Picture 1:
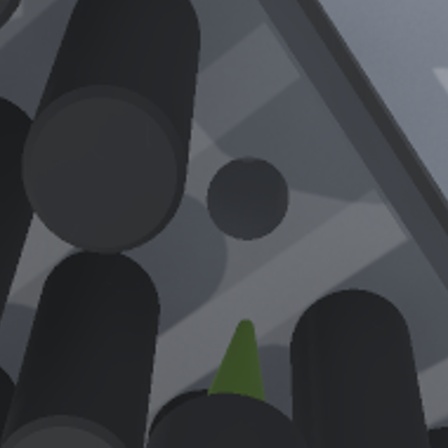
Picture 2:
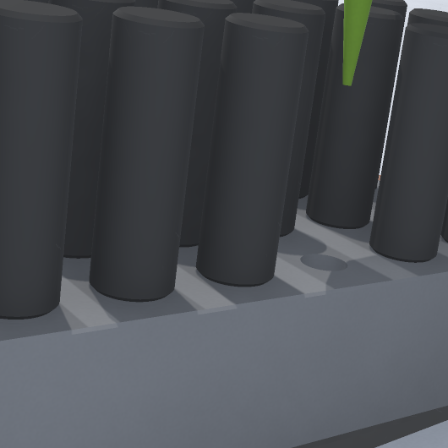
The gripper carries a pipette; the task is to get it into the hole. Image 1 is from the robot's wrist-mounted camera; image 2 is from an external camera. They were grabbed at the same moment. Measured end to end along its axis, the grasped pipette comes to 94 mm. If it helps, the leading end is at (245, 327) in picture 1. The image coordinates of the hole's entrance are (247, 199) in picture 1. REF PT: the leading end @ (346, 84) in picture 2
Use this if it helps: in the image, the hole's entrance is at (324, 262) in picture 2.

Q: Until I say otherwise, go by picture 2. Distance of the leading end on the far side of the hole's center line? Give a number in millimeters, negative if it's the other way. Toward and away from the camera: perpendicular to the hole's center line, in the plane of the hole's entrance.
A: -0.1
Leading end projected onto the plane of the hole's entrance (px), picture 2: (319, 261)
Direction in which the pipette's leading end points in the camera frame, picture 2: [-0.14, 0.96, 0.26]
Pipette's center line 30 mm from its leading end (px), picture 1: (230, 440)
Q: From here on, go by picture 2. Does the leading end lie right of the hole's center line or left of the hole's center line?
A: Left
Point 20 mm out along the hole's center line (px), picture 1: (247, 249)
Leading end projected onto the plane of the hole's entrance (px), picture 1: (247, 207)
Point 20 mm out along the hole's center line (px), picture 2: (336, 183)
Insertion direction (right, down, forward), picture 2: [-0.16, 0.94, 0.30]
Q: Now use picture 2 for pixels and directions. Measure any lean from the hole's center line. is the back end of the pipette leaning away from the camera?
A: yes
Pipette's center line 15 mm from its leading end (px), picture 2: (355, 19)
